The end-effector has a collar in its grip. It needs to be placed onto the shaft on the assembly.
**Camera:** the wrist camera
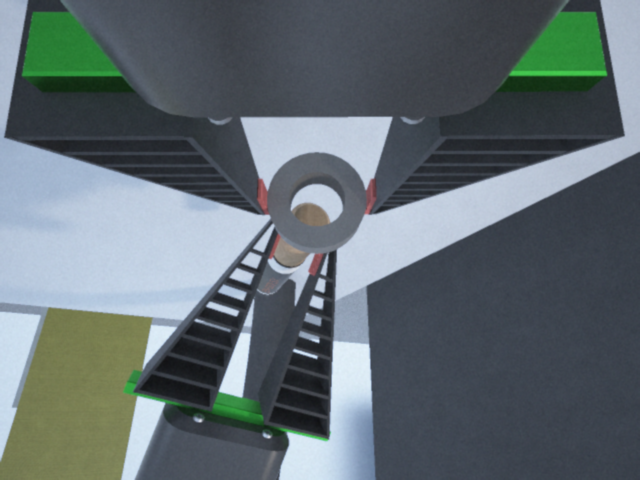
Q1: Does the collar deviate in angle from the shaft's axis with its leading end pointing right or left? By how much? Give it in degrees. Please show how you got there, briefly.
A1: Leading end at [316, 208]
10 mm back along its center line: [316, 202]
If it were straight, that would be at [323, 199]
The difference has a component of 6.2 px left
At about 2.18 px/mm, that's 6.2 / 2.18 = 2.8 mm
Its rear end leans asin(2.8 / 10) = 16° that way, so its leading end points right
Final answer: 16° right
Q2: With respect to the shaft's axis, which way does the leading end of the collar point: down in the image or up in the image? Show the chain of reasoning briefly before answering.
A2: Leading end at [316, 208]
10 mm back along its center line: [316, 202]
If it were straight, that would be at [323, 199]
The difference has a component of 3.1 px down in the image
At about 2.04 px/mm, that's 3.1 / 2.04 = 1.5 mm
Its rear end leans asin(1.5 / 10) = 9° that way, so its leading end points up in the image
Final answer: up
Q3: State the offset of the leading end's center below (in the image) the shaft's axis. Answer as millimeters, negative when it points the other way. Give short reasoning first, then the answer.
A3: Leading end at [316, 208], shaft at [311, 220]
Gap along the axis ≈ 9.4 mm
Pushed straight on, it lands at [311, 216]
Its miss has a component of 4.3 px up in the image
Scale that way ≈ 1.88 px/mm
Offset = 4.3 / 1.88 = 2.3 mm
Final answer: -2.3
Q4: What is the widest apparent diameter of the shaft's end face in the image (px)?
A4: 36
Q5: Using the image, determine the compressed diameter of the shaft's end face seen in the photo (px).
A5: 31
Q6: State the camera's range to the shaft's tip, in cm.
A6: 18.2 cm
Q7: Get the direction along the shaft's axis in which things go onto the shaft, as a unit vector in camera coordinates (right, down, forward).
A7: [-0.30, 0.33, 0.90]
